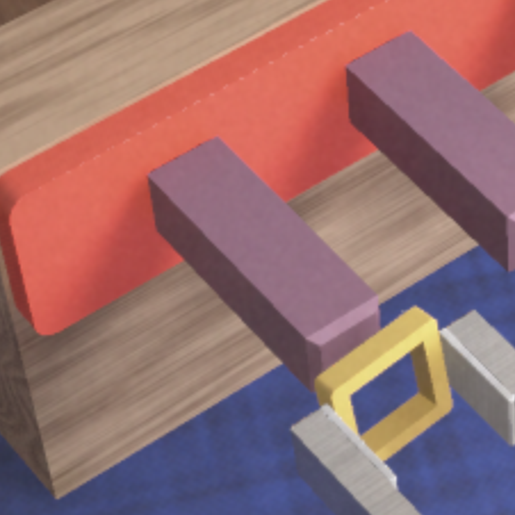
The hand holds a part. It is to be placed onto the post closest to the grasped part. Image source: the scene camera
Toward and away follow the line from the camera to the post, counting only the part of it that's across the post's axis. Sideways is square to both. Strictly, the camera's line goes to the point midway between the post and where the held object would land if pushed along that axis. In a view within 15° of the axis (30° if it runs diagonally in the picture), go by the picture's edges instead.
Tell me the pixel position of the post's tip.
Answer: [350, 350]

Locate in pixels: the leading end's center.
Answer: [375, 387]

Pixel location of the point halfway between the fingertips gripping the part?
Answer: [384, 389]

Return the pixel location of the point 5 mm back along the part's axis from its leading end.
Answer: [391, 399]

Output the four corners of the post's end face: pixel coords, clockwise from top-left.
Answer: [320, 345], [376, 311], [379, 354], [324, 388]

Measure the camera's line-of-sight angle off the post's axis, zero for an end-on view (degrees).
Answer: 58°

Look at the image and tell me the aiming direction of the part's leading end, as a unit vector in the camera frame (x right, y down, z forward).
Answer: [-0.70, -0.46, 0.55]

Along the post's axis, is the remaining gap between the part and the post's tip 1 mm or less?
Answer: No

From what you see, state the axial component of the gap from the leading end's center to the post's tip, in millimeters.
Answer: 10.5 mm

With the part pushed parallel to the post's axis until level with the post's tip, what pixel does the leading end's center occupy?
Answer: [344, 355]

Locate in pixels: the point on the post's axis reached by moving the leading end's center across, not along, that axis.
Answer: [381, 382]

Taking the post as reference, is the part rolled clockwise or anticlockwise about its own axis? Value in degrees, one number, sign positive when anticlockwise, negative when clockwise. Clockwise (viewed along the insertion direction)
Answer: +2

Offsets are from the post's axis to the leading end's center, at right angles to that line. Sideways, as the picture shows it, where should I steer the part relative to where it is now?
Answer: Further right

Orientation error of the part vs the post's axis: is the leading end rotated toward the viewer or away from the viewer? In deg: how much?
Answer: Away, 6°

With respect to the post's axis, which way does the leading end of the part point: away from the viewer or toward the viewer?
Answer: Away

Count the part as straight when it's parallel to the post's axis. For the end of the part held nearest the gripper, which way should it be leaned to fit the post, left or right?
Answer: left

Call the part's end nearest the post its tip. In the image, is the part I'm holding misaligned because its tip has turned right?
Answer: No
